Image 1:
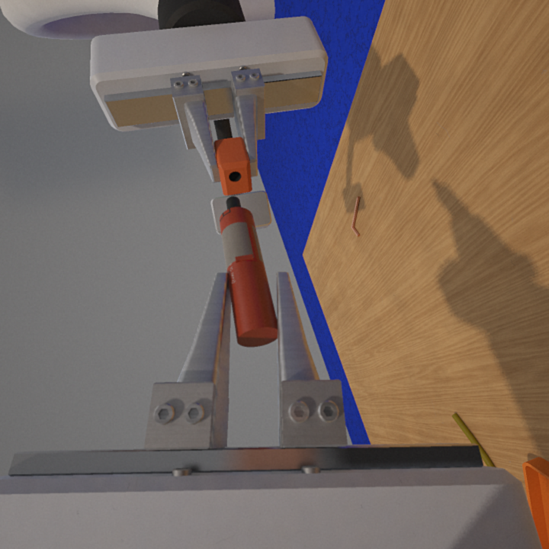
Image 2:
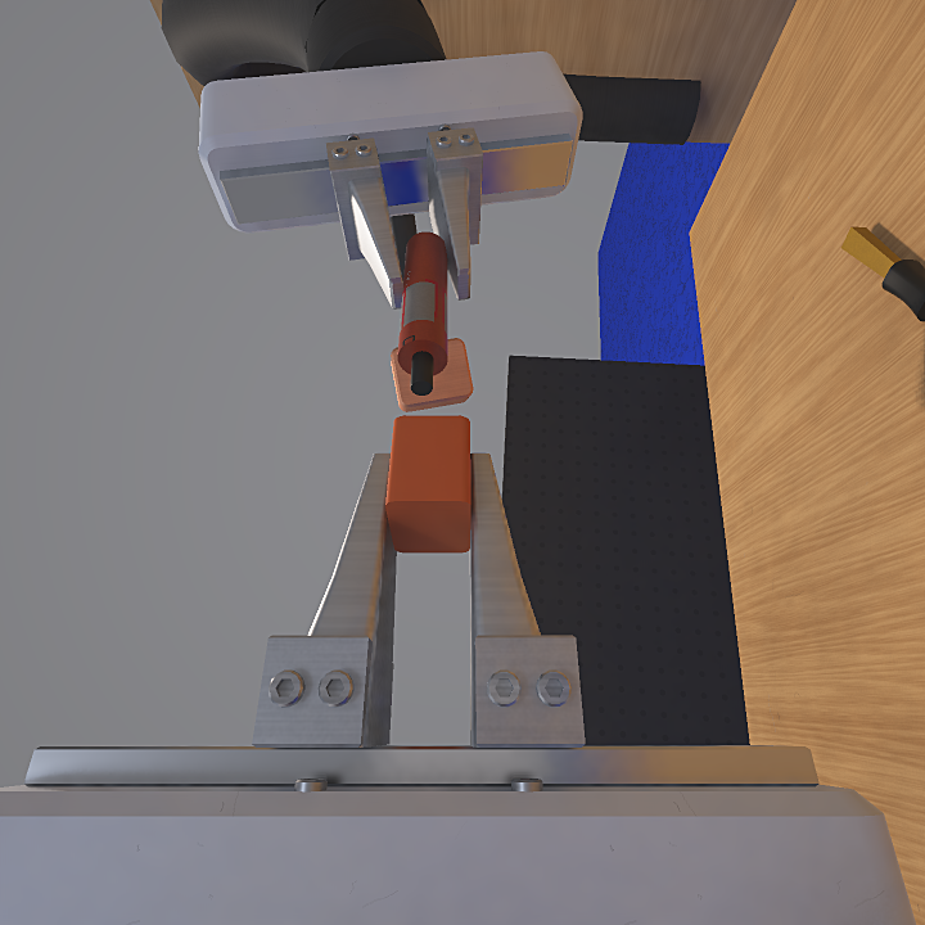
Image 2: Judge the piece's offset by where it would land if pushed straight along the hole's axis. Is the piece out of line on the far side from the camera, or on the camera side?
On the far side from the camera, 9 mm.

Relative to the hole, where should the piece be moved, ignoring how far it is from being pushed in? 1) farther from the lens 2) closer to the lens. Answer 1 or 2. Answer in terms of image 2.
2

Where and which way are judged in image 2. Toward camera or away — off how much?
9 mm away from the camera.

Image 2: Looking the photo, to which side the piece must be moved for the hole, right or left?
Right

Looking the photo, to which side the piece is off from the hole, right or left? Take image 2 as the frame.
Left

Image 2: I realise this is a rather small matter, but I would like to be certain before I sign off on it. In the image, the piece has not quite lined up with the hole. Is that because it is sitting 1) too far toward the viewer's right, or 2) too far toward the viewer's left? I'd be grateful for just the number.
2
